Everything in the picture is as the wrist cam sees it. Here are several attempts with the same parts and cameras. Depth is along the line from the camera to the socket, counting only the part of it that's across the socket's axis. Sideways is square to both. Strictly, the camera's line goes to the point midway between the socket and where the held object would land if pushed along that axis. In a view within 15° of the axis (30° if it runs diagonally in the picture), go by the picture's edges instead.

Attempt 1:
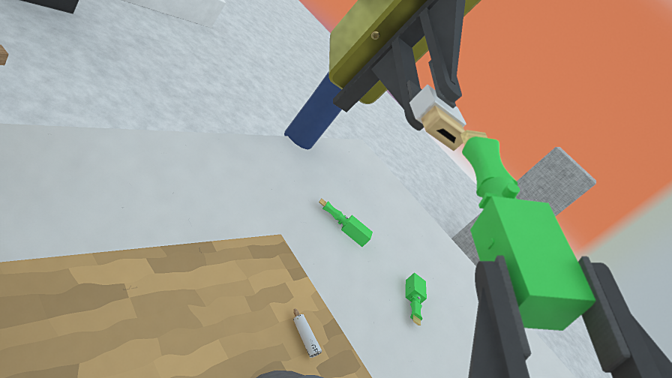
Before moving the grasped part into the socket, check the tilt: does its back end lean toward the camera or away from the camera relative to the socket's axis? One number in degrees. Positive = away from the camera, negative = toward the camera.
2
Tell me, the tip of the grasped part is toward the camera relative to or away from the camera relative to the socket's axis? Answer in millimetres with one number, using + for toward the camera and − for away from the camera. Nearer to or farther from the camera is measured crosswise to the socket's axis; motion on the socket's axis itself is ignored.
3.3
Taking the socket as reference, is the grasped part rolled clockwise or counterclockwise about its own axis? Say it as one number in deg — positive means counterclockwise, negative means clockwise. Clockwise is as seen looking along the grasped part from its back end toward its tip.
27
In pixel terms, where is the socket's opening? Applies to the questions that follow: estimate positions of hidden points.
(447, 135)

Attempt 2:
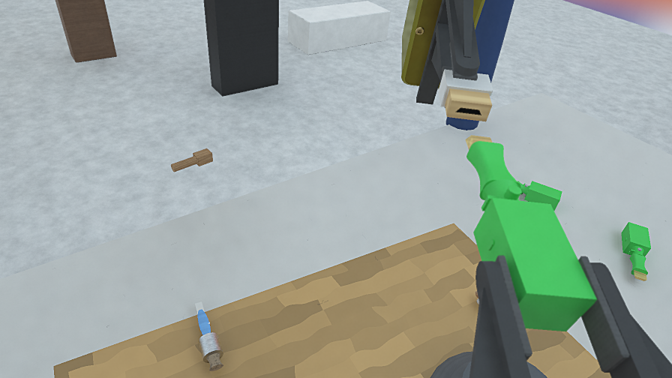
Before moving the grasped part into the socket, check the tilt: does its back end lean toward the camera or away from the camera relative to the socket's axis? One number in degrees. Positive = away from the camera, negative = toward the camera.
2
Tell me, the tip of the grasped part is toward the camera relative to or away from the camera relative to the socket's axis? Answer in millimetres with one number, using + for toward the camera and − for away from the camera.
1.0
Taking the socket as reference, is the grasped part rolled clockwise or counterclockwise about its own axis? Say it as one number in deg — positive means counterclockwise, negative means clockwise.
-4
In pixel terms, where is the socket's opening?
(469, 111)

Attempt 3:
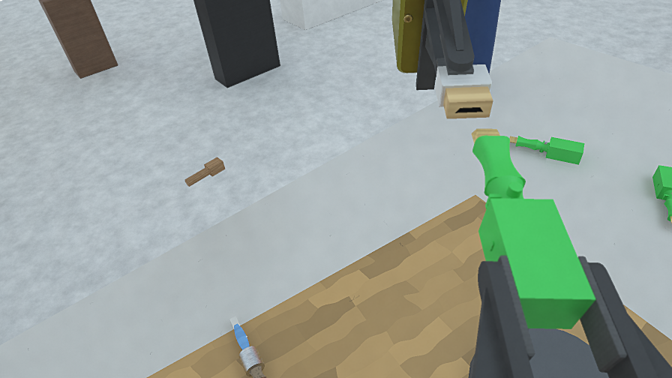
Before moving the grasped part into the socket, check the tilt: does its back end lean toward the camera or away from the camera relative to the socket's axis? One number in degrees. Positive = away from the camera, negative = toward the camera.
-1
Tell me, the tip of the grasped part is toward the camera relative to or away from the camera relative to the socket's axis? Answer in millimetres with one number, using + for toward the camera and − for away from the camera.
-1.9
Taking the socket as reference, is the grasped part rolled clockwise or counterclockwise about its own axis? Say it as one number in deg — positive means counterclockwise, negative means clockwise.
-4
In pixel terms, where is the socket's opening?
(469, 110)

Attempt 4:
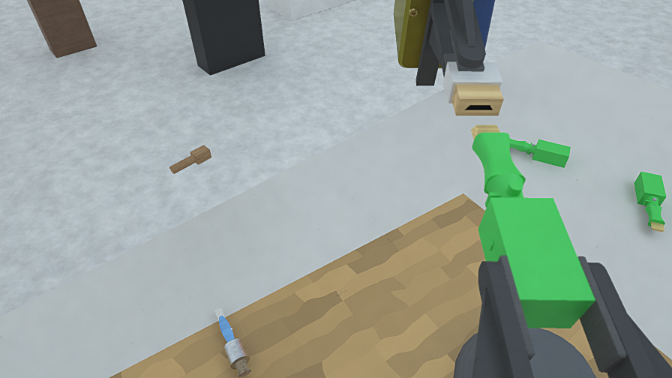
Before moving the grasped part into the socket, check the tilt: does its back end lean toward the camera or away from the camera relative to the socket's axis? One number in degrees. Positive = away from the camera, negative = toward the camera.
0
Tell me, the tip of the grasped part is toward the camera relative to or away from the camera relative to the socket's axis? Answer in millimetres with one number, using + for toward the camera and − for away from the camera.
0.0
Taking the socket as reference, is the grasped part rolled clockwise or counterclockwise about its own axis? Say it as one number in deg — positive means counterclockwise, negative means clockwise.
0
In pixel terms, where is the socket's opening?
(479, 107)

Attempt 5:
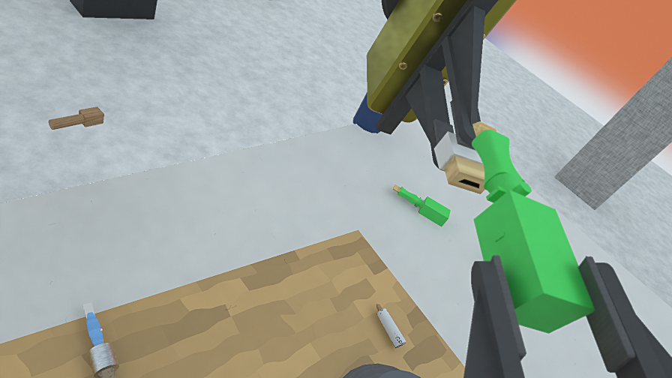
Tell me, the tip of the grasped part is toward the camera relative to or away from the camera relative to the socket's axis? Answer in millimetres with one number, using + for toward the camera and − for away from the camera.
28.5
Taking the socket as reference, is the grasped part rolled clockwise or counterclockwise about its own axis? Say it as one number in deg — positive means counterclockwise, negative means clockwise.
-4
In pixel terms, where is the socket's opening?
(470, 183)

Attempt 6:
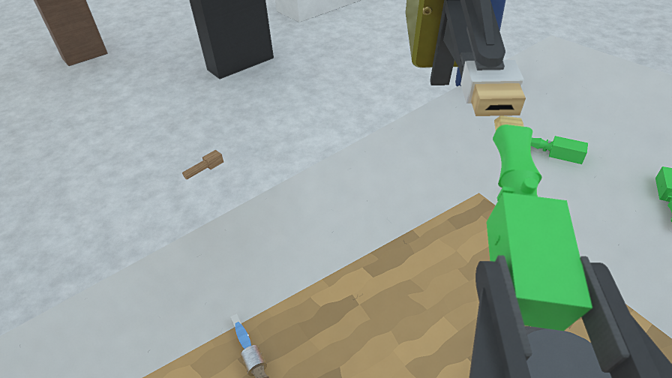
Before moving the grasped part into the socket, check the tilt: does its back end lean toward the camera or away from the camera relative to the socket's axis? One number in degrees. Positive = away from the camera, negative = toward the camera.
0
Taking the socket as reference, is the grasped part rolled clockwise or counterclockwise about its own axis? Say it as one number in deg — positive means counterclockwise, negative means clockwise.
-5
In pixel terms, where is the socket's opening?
(500, 107)

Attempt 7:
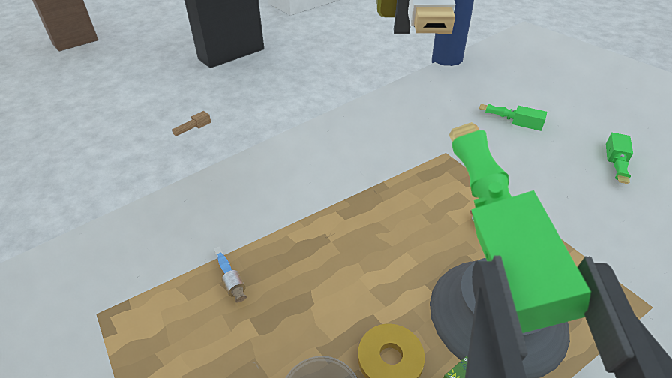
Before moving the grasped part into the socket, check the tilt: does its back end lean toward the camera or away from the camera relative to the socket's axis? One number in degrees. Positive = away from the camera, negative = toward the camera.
3
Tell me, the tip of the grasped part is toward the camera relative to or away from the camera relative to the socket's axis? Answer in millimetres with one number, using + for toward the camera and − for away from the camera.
-5.1
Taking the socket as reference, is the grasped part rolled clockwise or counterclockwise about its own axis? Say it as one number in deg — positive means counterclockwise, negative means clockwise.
20
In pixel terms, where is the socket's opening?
(435, 25)

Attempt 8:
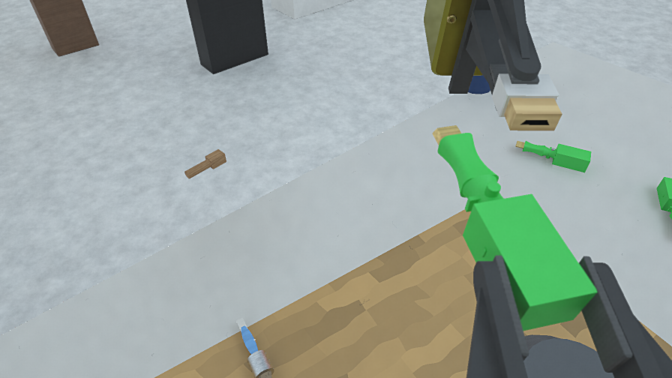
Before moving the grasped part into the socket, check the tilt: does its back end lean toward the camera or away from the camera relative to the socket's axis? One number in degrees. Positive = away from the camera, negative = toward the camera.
6
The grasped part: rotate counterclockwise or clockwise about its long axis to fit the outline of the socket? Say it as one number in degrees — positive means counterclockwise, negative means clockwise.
0
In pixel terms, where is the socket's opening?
(535, 122)
